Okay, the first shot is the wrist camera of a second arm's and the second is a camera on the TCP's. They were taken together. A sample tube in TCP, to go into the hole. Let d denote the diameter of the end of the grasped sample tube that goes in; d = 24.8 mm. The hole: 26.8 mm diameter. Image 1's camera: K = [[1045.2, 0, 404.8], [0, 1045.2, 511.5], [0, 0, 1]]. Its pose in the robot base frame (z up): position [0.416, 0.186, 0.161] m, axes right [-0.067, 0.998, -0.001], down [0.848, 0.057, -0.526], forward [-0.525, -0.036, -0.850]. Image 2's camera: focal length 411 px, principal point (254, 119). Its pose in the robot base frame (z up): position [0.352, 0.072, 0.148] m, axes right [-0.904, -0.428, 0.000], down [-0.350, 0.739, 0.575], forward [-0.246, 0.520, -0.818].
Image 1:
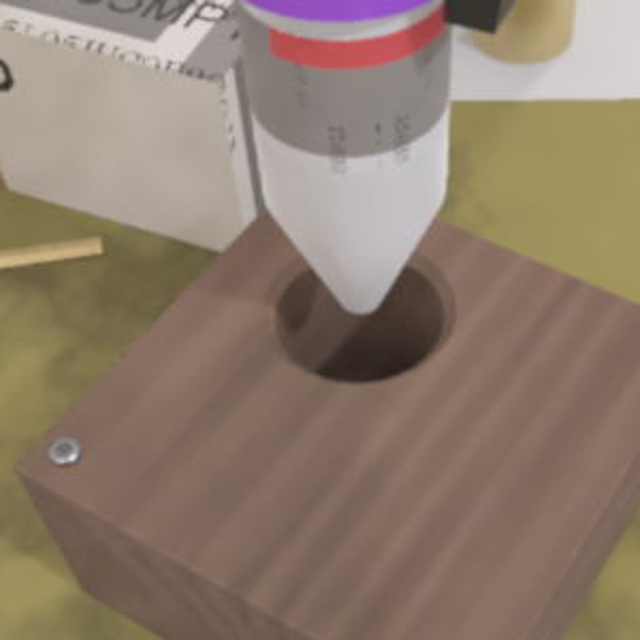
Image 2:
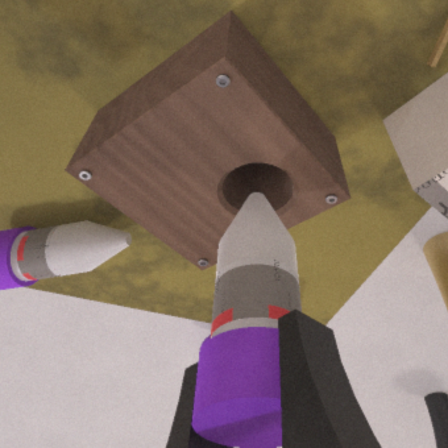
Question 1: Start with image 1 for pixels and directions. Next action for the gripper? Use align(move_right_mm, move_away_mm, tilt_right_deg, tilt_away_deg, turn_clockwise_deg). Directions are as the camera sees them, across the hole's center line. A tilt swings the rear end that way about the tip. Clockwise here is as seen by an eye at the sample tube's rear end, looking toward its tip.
align(-0.3, 0.3, 0, 0, 0)
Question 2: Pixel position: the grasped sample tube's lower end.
(360, 298)
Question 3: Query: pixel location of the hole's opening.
(359, 308)
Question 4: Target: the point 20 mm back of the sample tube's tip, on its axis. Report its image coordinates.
(355, 197)
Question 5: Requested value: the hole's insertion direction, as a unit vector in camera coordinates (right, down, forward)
[0.00, 0.53, 0.85]
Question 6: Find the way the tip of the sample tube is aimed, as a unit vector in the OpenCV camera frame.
[0.00, 0.53, 0.85]
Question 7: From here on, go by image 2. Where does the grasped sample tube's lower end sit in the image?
(256, 198)
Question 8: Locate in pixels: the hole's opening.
(257, 193)
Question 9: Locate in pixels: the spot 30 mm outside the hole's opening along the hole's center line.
(258, 262)
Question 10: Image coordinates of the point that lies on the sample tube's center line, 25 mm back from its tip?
(257, 255)
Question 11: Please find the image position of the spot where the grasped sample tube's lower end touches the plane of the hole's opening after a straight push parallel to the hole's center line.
(256, 193)
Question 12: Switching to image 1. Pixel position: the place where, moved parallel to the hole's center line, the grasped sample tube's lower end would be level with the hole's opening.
(361, 309)
